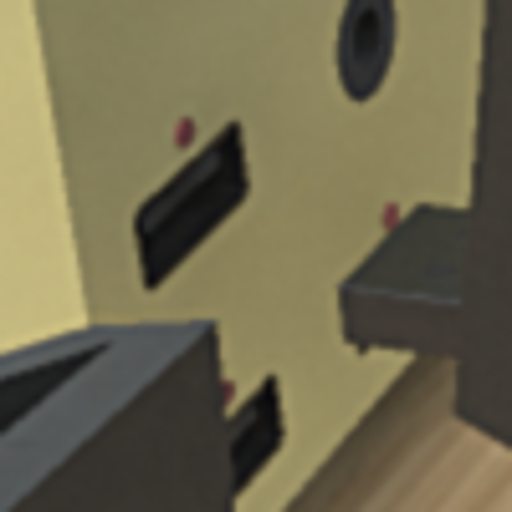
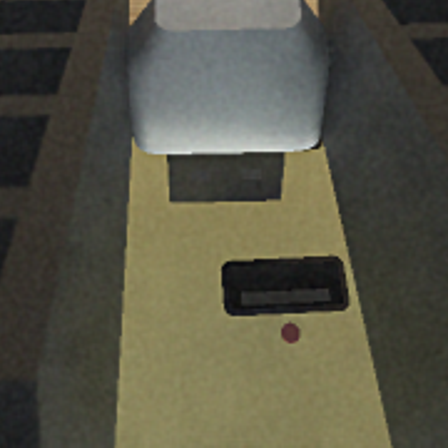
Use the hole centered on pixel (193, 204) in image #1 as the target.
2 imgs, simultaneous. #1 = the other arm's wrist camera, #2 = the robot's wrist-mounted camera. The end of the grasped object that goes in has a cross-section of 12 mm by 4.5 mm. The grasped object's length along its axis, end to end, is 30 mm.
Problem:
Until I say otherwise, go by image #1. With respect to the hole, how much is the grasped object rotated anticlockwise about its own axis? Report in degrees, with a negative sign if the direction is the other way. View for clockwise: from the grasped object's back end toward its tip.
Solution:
-2
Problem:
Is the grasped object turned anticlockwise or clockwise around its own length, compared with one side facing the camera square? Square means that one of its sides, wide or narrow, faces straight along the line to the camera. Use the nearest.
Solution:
Anticlockwise
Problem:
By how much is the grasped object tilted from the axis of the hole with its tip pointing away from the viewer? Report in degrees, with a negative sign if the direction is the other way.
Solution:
0
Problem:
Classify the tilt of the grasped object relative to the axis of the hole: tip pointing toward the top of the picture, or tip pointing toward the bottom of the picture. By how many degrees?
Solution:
0°
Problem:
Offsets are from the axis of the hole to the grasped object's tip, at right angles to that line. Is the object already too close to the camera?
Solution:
No
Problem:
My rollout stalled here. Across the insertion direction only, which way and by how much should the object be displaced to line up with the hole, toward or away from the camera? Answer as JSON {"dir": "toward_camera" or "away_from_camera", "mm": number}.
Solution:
{"dir": "toward_camera", "mm": 9.1}
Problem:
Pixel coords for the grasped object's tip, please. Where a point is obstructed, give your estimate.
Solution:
(380, 271)
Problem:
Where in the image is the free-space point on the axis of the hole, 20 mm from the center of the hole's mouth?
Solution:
(482, 241)
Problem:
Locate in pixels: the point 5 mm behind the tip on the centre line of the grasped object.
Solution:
(449, 280)
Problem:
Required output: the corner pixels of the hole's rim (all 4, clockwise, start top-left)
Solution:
(138, 217), (235, 127), (244, 191), (148, 284)
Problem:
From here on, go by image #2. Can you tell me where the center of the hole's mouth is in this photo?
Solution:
(284, 285)
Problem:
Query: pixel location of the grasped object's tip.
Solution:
(224, 183)
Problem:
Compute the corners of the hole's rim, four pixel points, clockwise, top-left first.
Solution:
(226, 266), (337, 261), (344, 304), (230, 310)
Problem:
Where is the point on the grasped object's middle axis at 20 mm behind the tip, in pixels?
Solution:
(226, 73)
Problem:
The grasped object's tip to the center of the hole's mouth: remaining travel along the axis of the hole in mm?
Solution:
9.2 mm
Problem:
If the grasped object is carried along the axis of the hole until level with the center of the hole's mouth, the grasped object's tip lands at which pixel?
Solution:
(223, 226)
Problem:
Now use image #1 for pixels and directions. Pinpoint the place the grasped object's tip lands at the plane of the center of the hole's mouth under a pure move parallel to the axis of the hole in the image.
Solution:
(253, 254)
